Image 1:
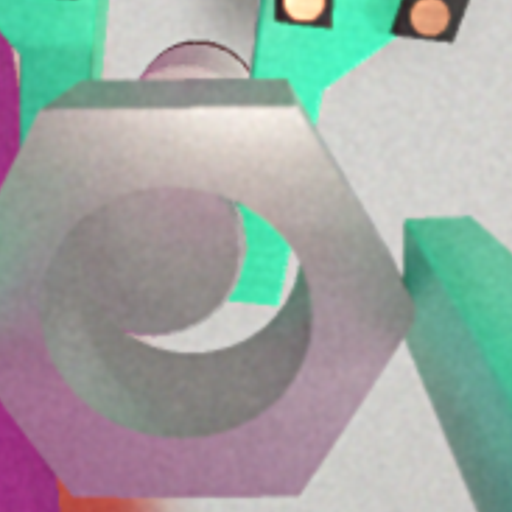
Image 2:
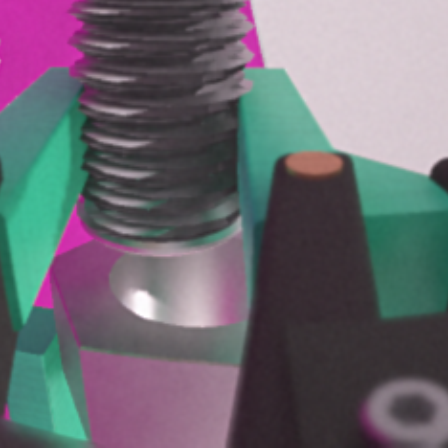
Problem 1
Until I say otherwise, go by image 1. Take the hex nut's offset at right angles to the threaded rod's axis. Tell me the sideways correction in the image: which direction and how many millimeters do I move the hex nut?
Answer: Left, 4.5 mm
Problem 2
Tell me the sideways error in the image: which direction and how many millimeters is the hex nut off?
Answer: Right, 4.5 mm
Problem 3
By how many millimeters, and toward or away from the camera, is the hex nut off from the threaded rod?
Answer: 3.7 mm toward the camera.
